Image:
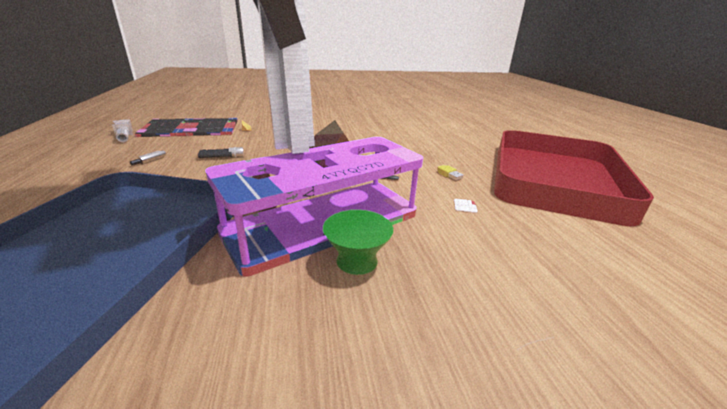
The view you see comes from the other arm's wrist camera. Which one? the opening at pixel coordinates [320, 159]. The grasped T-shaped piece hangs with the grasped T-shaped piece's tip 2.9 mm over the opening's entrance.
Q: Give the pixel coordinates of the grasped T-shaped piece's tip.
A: (297, 149)
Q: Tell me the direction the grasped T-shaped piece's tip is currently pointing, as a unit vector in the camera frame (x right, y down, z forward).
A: [0.02, 0.94, 0.35]
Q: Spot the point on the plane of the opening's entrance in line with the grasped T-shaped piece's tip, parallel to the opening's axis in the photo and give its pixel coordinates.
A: (297, 152)
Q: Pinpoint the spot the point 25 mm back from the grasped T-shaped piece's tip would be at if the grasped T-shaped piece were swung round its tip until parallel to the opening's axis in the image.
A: (295, 119)
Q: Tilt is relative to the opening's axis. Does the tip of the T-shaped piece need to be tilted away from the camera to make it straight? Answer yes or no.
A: yes
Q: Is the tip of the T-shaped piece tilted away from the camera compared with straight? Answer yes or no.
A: no
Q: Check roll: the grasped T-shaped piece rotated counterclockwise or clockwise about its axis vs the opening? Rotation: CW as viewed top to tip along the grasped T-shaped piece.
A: Clockwise
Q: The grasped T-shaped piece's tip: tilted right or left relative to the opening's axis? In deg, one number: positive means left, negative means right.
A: -2
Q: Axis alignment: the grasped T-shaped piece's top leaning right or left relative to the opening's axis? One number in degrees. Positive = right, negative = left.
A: -2
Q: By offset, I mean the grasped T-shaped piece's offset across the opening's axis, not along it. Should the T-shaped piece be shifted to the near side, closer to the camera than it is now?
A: Yes
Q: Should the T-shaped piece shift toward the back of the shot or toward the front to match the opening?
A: Toward the front
